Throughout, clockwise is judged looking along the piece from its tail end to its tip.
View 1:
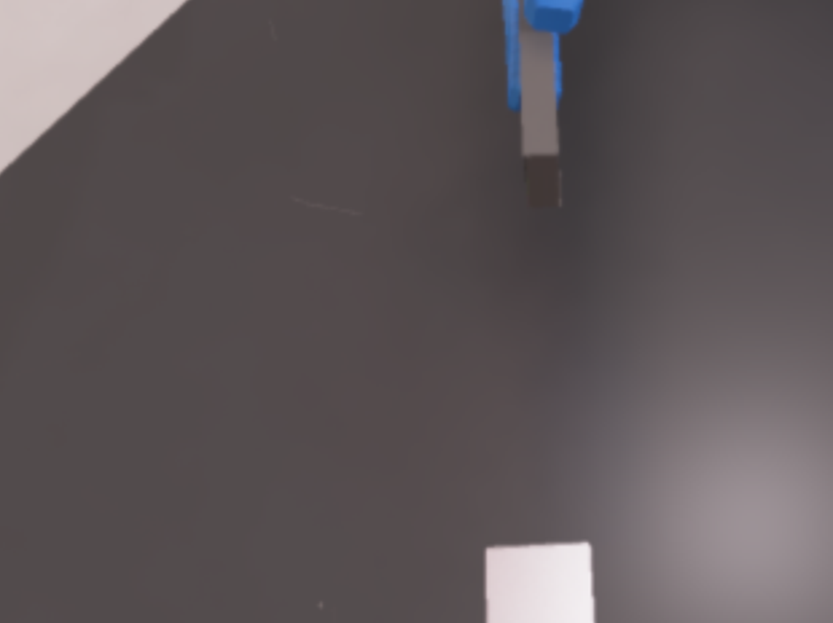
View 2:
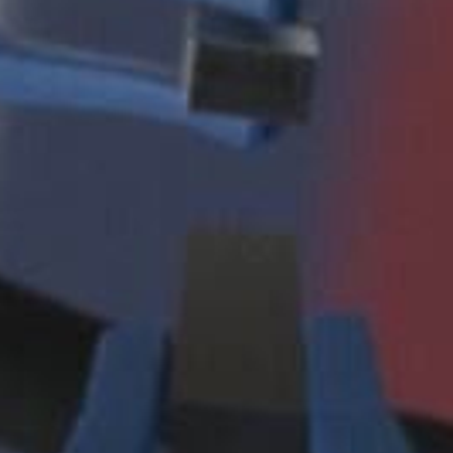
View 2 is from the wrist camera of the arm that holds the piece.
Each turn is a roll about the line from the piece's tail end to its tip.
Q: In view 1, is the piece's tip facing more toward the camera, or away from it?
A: Toward

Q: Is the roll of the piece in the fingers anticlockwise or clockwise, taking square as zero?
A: Clockwise
